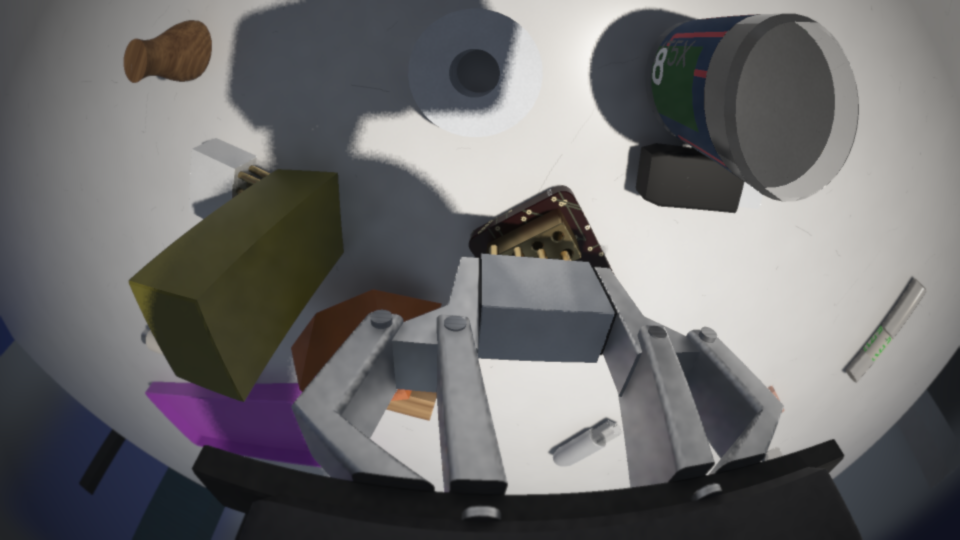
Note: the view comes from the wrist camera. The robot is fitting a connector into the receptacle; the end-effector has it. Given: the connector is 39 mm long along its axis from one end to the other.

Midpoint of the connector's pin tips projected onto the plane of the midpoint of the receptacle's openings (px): [527, 251]
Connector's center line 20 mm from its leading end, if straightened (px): [529, 298]
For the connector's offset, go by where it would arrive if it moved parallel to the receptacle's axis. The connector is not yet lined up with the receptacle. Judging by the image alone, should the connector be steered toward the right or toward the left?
Toward the right
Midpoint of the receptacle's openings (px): [533, 259]
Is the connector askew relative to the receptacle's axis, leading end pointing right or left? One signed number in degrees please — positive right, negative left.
-5
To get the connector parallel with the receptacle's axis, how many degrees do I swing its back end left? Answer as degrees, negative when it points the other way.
5
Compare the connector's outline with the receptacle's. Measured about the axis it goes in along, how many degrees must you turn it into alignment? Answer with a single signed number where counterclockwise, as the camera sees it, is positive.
+37 degrees
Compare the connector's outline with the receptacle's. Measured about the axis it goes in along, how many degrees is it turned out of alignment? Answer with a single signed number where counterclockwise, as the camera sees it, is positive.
-37 degrees
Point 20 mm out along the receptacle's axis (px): [535, 292]
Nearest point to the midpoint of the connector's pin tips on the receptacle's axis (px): [533, 271]
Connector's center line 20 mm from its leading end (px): [535, 295]
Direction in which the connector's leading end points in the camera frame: [0.00, -0.49, 0.87]
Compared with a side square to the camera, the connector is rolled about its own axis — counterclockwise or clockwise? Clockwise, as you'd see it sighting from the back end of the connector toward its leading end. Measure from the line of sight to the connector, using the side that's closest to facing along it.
Clockwise
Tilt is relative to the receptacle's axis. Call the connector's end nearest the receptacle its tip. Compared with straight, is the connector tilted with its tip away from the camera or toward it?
It's tilted with its tip away from the camera.
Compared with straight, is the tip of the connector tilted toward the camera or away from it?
The tip is tilted 3° away from the camera.
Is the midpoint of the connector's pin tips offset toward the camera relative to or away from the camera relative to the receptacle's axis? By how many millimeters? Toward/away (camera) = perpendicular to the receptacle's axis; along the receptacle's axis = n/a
3.5 mm toward
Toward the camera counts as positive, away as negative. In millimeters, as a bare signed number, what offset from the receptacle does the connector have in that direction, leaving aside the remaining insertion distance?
3.5
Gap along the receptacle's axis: 7.5 mm
